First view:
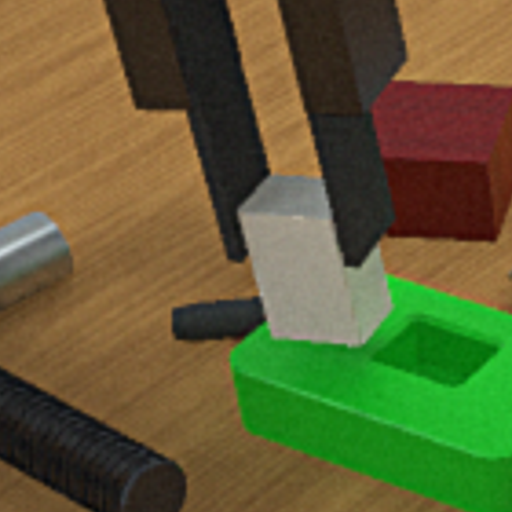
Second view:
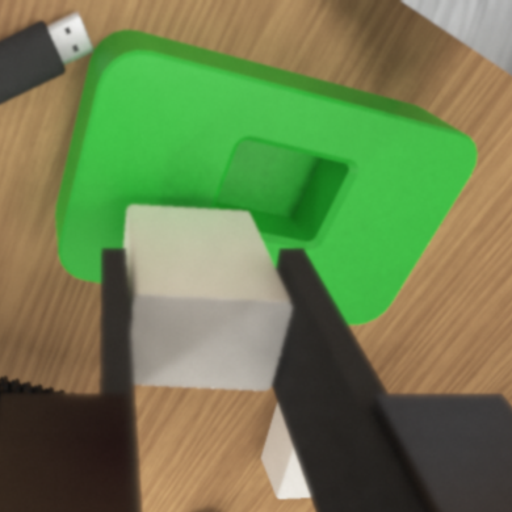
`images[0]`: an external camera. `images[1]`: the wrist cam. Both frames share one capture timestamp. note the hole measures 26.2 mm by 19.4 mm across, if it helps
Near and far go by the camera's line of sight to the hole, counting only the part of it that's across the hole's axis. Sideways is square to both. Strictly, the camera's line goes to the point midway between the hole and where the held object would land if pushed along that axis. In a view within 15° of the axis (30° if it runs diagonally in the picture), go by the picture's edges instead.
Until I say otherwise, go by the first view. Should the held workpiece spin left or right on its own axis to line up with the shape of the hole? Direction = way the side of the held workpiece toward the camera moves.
left

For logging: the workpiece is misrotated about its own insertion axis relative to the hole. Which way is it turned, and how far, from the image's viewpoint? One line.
counterclockwise 11 degrees

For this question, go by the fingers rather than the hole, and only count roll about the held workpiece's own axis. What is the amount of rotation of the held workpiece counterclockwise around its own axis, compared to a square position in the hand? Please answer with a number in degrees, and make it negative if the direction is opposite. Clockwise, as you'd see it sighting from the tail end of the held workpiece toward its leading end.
-3

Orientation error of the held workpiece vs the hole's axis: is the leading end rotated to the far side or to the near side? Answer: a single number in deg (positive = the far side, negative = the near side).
-4

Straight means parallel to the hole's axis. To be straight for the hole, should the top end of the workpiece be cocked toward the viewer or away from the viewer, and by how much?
Toward the viewer, 4°

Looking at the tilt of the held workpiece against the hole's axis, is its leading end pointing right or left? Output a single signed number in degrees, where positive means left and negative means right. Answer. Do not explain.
-4

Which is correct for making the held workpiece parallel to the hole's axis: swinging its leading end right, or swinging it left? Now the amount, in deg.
left, 4°

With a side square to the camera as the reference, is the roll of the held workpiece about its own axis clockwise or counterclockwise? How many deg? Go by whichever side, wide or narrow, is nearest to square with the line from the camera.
clockwise, 34°
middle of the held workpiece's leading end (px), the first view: [332, 321]
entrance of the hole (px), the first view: [434, 349]
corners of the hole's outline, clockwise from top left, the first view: [367, 355], [413, 314], [501, 343], [456, 385]
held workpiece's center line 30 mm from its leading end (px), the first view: [304, 211]
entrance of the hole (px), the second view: [281, 196]
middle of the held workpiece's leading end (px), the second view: [183, 248]
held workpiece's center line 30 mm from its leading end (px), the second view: [202, 330]
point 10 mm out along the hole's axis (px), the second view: [297, 217]
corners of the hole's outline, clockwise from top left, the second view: [242, 141], [355, 167], [315, 245], [209, 224]
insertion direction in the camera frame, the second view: [-0.10, -0.58, 0.81]
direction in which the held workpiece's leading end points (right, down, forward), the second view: [0.00, -0.55, 0.83]
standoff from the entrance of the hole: 9 mm
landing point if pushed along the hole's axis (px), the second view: [175, 228]
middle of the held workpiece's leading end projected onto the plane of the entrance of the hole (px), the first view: [337, 351]

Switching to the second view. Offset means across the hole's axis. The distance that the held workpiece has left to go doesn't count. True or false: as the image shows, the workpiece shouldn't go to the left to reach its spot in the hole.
True

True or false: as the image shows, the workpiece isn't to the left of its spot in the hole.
False
